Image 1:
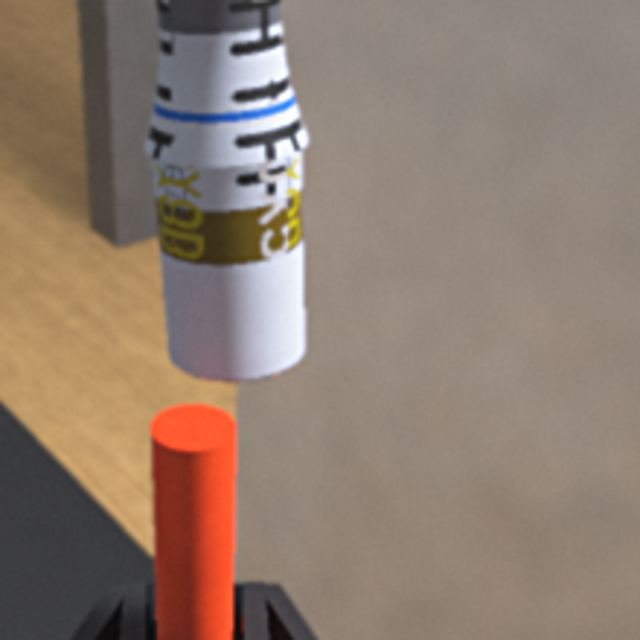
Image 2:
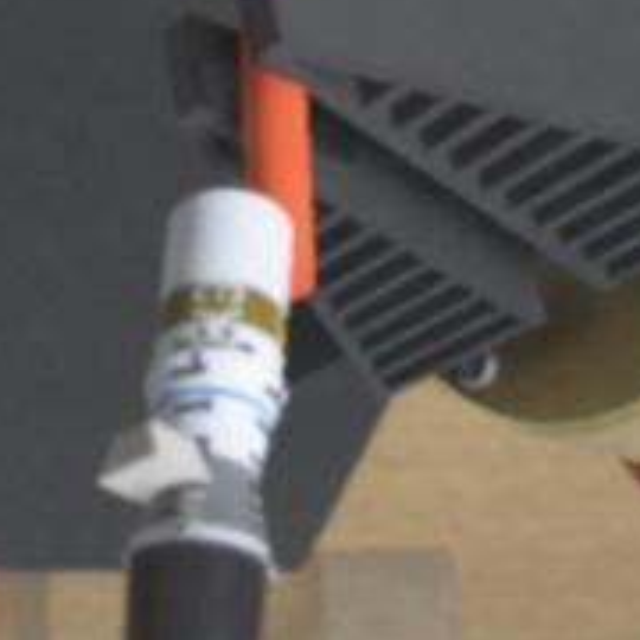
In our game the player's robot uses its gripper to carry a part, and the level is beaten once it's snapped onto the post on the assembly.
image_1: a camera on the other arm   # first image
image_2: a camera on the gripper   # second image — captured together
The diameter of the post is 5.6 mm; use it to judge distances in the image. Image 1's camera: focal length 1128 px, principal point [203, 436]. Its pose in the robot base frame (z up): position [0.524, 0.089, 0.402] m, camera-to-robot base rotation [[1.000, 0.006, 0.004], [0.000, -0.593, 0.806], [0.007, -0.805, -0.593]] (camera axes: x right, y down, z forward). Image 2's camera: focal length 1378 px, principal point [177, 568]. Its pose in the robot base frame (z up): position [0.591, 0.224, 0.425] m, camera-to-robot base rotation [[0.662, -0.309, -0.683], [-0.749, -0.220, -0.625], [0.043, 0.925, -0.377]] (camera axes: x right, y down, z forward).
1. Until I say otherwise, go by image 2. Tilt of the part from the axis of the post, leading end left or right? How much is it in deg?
5° right
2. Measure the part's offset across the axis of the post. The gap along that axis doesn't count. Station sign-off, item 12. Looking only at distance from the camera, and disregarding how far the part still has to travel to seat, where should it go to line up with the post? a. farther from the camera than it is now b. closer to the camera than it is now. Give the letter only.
a
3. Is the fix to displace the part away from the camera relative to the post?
Yes
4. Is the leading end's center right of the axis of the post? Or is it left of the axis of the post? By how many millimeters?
4.0 mm left
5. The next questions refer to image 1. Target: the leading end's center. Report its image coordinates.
[236, 353]
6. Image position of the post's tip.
[193, 426]
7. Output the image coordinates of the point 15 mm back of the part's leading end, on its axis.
[225, 145]
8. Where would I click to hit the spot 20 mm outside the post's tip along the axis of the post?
[191, 126]
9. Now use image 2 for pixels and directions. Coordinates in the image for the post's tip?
[280, 281]
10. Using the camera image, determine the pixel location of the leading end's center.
[230, 227]
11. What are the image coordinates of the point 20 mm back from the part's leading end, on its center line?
[209, 446]
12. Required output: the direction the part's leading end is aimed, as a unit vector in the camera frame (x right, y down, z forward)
[0.09, -0.91, 0.40]
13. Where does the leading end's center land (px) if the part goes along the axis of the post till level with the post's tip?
[230, 221]
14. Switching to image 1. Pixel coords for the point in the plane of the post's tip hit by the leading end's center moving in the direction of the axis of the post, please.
[235, 360]
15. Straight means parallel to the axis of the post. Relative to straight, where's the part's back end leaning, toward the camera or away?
It's leaning away from the camera.
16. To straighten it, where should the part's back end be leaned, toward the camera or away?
It should be leaned toward the camera.
